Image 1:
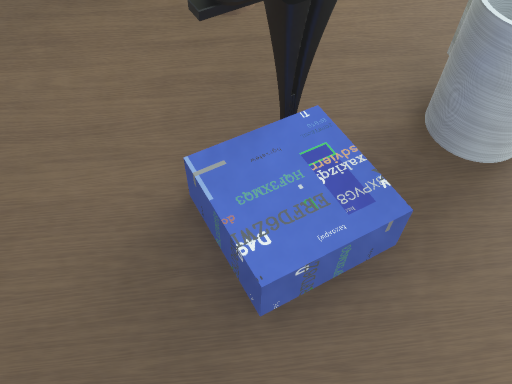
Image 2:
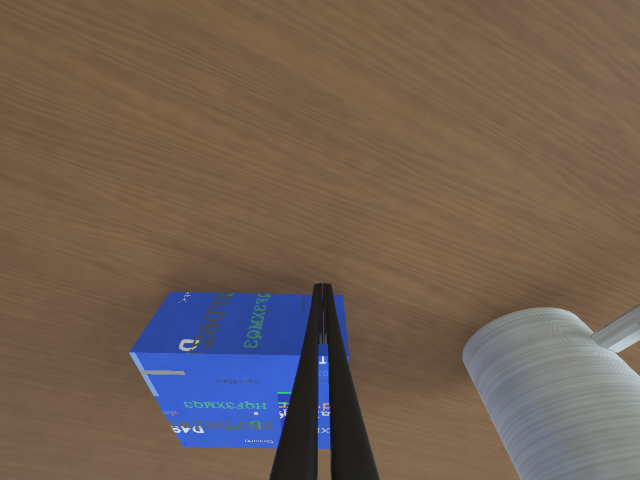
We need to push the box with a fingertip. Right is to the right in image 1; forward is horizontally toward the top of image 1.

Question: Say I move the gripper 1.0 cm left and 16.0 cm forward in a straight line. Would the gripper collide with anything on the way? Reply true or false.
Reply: false
